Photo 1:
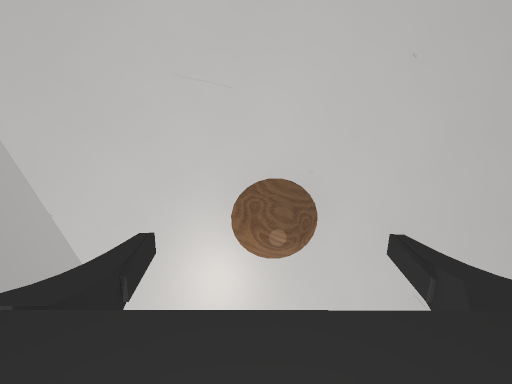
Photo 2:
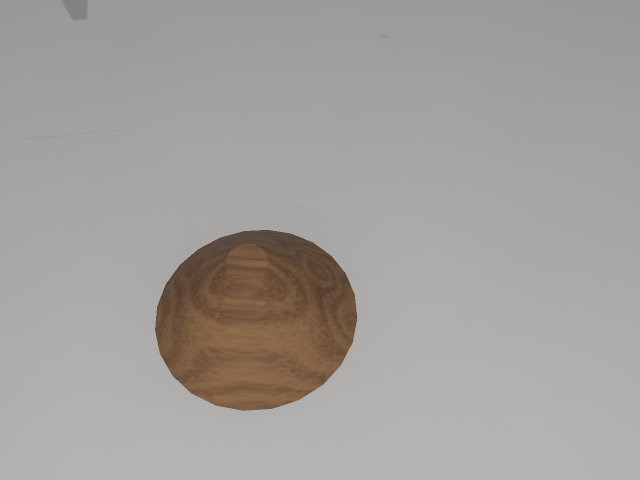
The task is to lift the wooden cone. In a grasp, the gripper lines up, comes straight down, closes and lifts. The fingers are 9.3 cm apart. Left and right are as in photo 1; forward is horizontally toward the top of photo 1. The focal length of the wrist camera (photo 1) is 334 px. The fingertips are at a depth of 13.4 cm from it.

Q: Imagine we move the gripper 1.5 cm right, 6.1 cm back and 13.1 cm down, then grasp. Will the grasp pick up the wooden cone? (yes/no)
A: no
